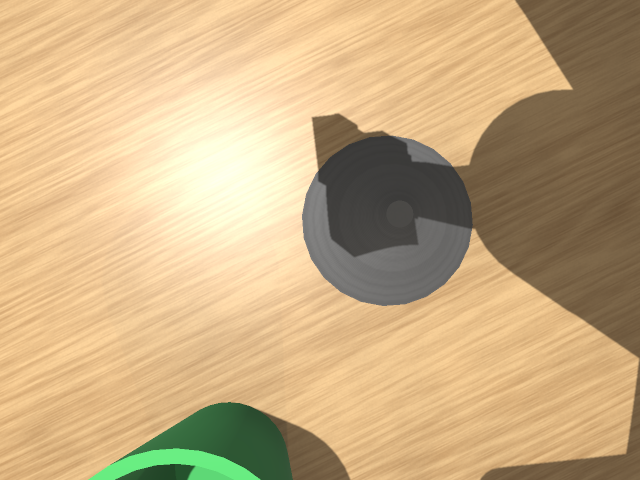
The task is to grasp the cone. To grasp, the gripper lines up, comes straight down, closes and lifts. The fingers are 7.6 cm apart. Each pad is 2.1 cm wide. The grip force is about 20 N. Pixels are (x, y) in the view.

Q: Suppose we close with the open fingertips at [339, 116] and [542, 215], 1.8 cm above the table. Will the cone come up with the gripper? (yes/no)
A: no
